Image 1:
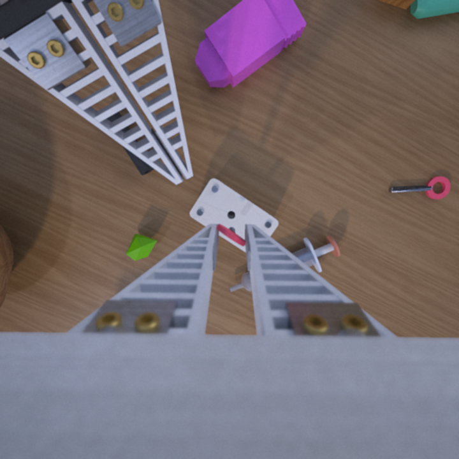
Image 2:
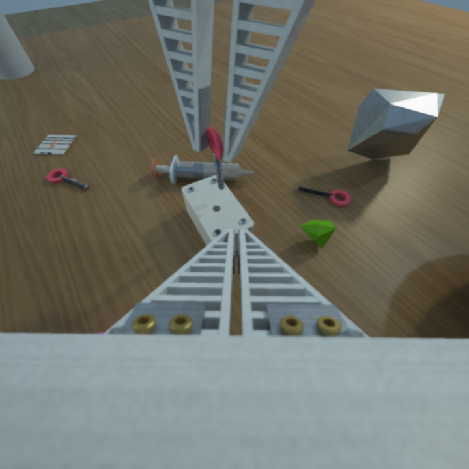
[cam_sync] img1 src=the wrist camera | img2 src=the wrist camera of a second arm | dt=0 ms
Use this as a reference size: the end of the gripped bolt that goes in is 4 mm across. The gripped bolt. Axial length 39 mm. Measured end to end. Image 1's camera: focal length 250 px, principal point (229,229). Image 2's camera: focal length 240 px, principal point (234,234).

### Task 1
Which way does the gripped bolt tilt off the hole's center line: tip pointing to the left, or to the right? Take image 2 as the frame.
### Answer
Right

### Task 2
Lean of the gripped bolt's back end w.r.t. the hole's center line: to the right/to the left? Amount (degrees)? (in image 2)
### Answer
Left, 3.4°

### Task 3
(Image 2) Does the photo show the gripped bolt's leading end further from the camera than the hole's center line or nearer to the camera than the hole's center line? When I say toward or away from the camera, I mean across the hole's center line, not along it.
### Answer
Further

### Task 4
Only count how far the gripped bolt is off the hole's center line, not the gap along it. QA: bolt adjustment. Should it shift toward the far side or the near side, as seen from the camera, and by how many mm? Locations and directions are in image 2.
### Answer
Near side, 6.5 mm

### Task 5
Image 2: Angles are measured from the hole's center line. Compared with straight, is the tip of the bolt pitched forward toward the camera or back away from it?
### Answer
The tip is pitched back away from the camera.

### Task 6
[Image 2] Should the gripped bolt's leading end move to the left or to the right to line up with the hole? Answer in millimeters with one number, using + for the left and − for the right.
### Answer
3.9
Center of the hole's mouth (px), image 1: (231,214)
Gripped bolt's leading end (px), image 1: (231,230)
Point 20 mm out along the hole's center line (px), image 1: (231,219)
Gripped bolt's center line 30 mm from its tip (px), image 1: (231,234)
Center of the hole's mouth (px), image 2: (216,208)
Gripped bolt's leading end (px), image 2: (221,187)
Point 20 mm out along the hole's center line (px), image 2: (214,184)
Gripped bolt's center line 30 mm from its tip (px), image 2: (215,146)
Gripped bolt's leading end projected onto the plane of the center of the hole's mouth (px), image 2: (222,200)
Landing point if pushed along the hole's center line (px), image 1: (231,227)
